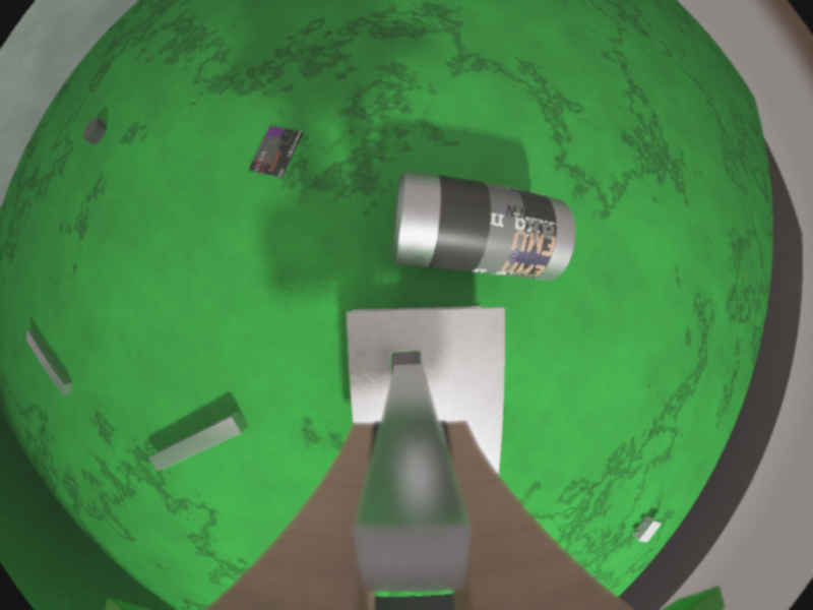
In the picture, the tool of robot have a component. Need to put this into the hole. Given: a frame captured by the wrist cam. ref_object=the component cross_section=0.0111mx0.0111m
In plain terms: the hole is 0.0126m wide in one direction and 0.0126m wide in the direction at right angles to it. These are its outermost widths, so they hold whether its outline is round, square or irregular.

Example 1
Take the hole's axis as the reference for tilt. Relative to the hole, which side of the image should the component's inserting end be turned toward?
Left

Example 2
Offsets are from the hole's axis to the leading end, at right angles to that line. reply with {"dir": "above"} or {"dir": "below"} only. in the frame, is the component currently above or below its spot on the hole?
{"dir": "below"}

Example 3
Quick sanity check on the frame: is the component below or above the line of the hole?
Below
